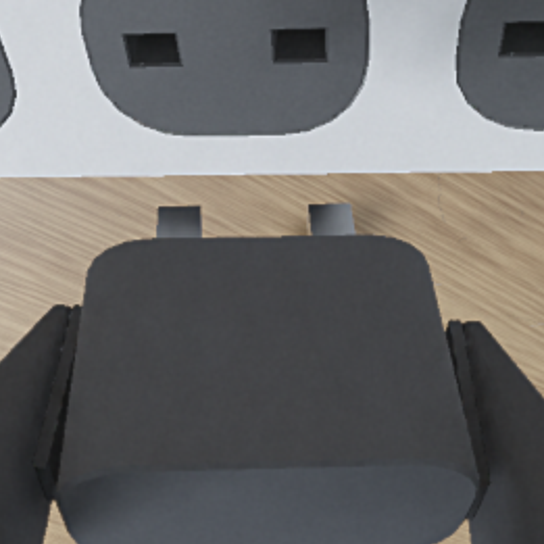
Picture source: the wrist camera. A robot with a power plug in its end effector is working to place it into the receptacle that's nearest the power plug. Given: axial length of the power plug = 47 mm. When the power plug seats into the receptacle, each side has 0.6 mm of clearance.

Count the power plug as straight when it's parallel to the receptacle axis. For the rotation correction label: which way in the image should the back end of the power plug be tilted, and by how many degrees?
Left, 6°
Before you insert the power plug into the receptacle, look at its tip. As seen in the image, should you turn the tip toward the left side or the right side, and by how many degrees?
The right side, 6 degrees
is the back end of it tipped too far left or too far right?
right
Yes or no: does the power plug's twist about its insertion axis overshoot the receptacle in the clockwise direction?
Yes
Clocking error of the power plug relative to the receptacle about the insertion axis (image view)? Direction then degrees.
CW 5 deg
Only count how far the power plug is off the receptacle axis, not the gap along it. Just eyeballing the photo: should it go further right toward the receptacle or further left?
It should go further left.
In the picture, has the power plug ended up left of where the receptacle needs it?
No
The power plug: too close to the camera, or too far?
Too far
